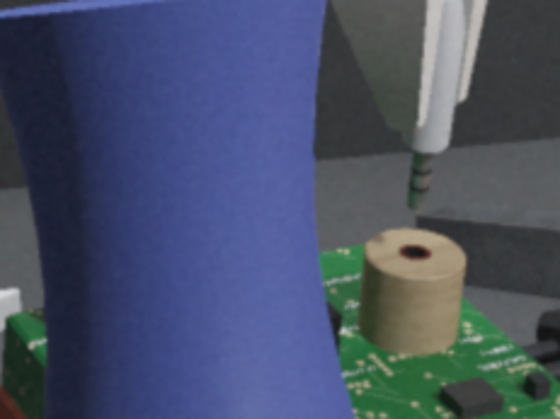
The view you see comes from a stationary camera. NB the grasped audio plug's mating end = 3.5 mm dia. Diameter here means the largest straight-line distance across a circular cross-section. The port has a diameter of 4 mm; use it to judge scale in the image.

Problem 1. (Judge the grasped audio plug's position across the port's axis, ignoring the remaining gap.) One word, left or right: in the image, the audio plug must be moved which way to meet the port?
right

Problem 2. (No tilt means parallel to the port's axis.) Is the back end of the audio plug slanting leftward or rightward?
It slants rightward.

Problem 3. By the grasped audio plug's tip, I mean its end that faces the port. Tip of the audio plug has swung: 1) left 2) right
1

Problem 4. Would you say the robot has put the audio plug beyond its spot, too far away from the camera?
No

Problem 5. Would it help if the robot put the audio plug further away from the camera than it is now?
Yes

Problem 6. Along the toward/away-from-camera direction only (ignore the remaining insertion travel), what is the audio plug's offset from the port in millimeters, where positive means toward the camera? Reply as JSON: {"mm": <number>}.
{"mm": 2.2}

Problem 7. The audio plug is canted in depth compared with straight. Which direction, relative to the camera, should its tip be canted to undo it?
Toward the camera

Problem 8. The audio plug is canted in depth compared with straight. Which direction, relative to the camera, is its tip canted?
Away from the camera
